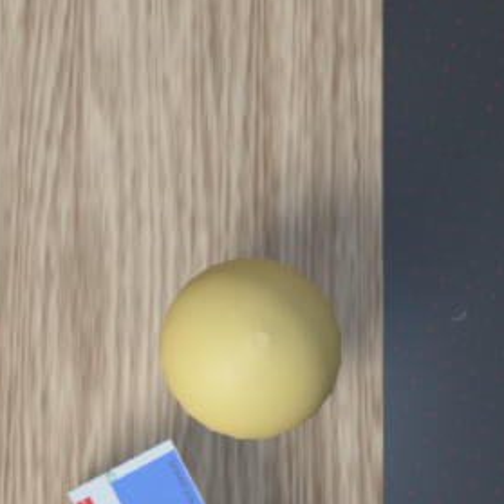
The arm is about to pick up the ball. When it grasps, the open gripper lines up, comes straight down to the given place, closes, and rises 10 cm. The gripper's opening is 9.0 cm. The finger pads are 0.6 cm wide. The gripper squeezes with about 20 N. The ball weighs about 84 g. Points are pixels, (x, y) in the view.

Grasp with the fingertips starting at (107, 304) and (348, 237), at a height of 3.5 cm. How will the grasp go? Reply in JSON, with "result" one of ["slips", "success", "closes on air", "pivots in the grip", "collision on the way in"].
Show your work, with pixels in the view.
Way in: clear.
The fingers overlap it by 1.7 cm from their tips.
They meet a corner or a slope.
That's too steep for friction to hold.
Answer: {"result": "slips"}
